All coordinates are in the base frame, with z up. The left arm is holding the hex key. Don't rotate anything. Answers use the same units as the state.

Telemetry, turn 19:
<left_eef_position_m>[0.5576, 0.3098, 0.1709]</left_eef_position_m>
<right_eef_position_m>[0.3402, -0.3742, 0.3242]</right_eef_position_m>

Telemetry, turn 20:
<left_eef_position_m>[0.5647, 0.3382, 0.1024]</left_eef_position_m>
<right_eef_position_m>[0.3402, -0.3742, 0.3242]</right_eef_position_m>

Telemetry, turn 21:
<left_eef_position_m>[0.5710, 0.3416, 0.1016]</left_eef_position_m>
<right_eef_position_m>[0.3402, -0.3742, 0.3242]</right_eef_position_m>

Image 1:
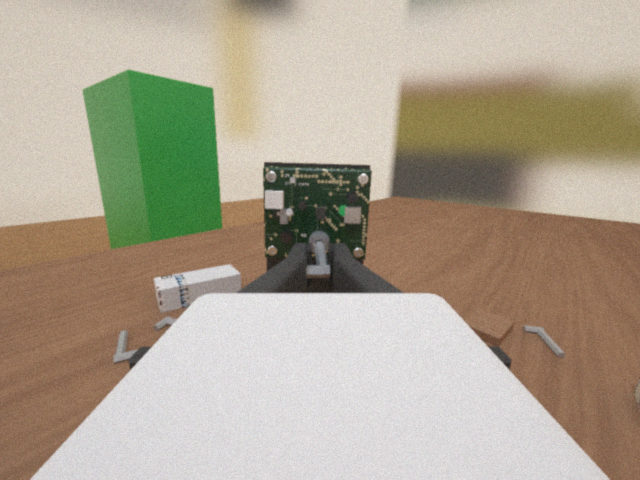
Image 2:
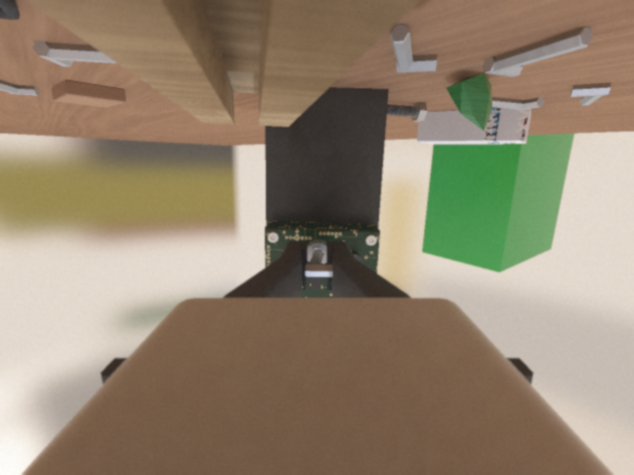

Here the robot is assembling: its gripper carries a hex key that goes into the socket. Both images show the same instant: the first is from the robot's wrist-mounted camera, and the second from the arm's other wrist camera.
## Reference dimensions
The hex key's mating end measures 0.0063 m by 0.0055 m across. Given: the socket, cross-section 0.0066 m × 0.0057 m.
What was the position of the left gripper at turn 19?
[0.5576, 0.3098, 0.1709]
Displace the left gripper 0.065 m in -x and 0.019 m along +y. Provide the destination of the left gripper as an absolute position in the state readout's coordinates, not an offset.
[0.5060, 0.3606, 0.1016]
